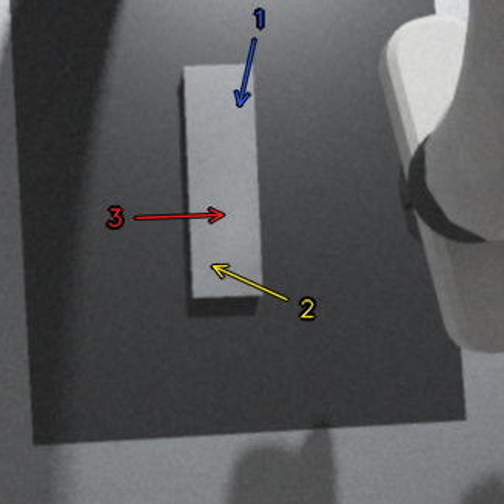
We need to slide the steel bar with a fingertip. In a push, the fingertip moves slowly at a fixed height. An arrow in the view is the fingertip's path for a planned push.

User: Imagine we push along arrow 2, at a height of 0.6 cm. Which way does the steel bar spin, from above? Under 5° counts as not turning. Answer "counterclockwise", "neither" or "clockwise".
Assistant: clockwise
